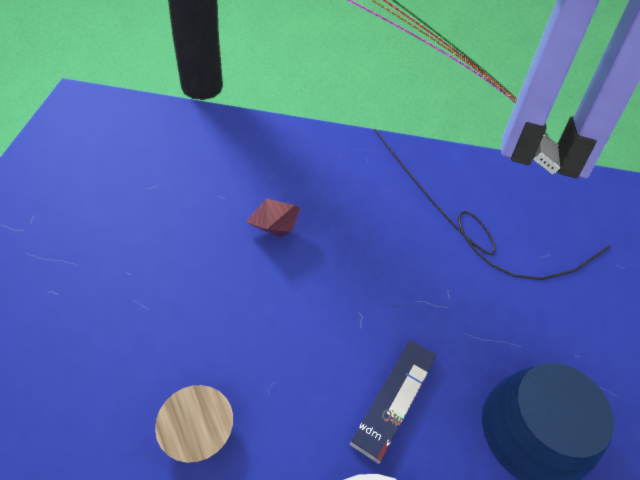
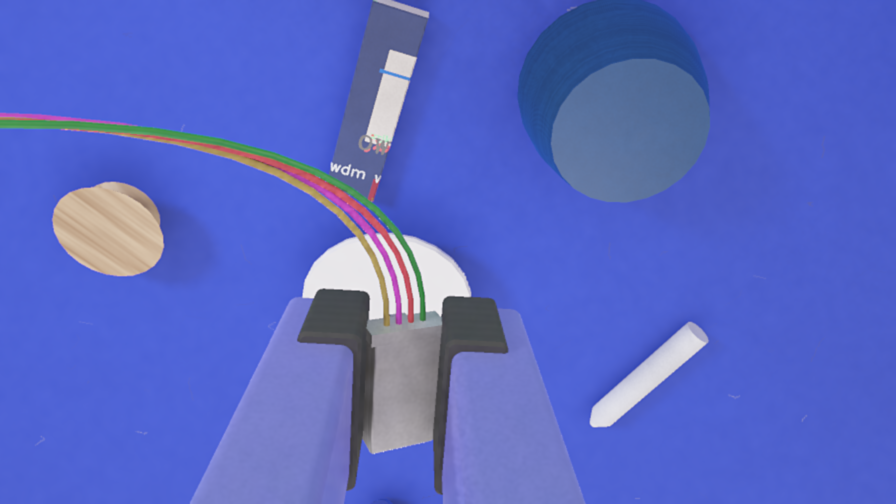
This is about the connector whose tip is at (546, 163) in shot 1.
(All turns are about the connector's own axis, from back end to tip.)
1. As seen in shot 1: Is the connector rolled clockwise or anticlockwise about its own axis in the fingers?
Clockwise
